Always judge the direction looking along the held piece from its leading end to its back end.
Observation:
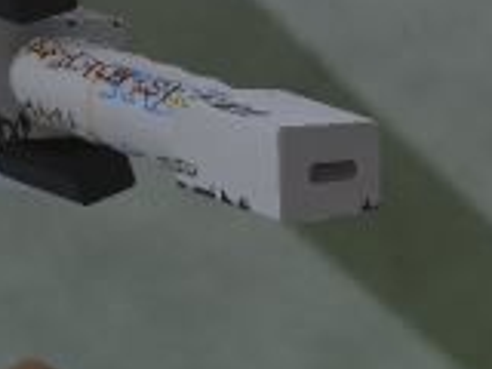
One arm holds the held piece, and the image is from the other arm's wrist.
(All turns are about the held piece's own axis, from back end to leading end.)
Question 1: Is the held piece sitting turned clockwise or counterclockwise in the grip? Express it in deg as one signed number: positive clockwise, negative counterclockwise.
14
